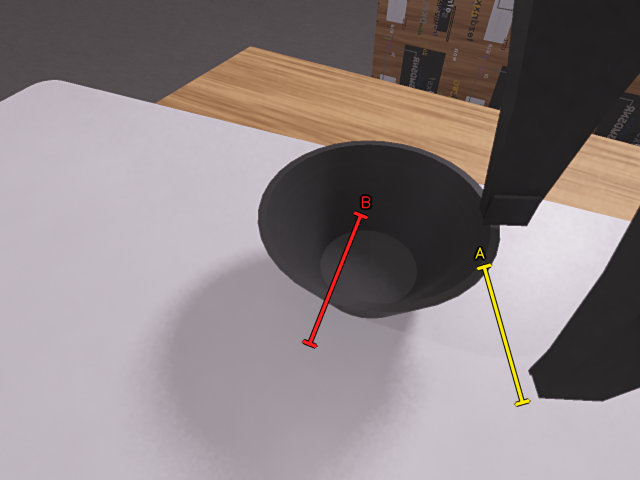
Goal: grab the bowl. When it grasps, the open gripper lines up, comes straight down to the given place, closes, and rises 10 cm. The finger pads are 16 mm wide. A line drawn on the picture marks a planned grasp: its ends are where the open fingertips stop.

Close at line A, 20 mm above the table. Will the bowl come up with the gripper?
No.
